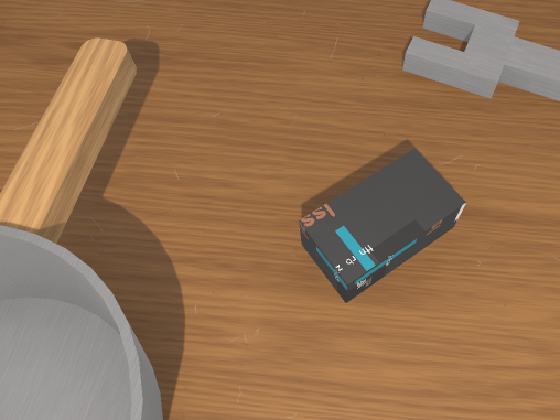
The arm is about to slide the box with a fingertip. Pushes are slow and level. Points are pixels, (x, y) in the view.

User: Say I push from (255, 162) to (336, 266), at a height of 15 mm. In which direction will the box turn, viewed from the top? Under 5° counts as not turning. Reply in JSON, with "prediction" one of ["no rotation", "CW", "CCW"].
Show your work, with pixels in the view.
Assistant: In the view, it goes mostly down.
The center of mass is at (381, 224).
The push's line passes left of the center of mass.
Pushing down, left of the center of mass, turns it counterclockwise.
Answer: {"prediction": "CCW"}
